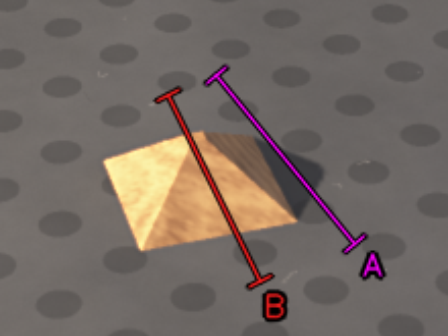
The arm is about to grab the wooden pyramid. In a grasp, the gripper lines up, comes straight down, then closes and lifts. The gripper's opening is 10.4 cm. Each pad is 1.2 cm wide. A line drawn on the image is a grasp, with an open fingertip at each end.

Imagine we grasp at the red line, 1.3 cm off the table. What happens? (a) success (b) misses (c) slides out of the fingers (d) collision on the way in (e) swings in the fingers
c
